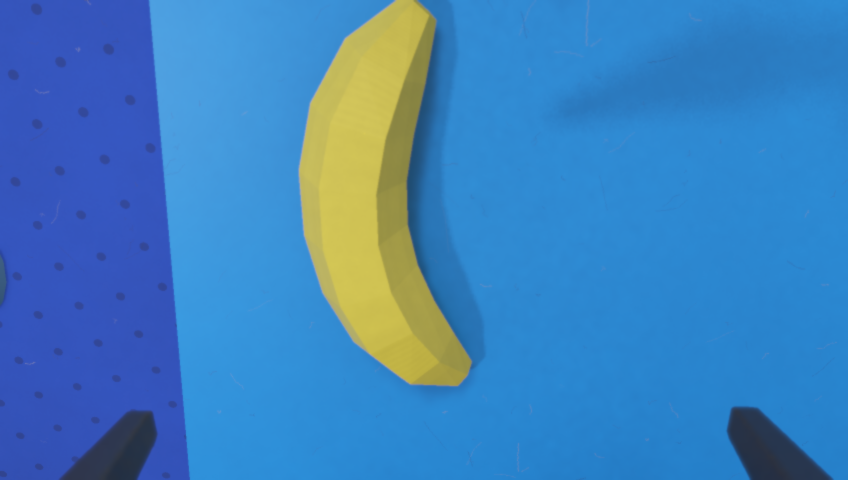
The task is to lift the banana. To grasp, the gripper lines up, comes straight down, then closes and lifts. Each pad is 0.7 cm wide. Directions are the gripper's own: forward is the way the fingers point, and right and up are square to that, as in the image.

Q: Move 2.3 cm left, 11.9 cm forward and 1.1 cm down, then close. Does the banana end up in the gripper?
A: Yes
